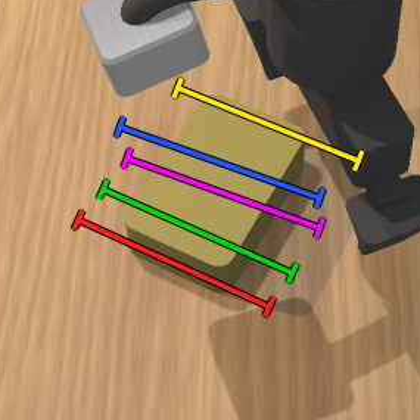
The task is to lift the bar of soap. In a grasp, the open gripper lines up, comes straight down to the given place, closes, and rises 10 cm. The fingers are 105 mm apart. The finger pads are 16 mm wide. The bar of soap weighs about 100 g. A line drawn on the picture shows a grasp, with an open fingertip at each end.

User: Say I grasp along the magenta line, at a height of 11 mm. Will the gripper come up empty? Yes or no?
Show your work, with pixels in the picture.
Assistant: Open fingertips: [126, 158] and [319, 227]
Way in: clear.
The fingers overlap it by 15 mm from their tips.
Width at the pads: 57 mm
Once gripped, the pads press on it head-on.
Weight: about 100 g
Center of mass: [217, 190], 1 mm horizontally from the middle of where it's gripped
The pads can hold that.
Answer: No
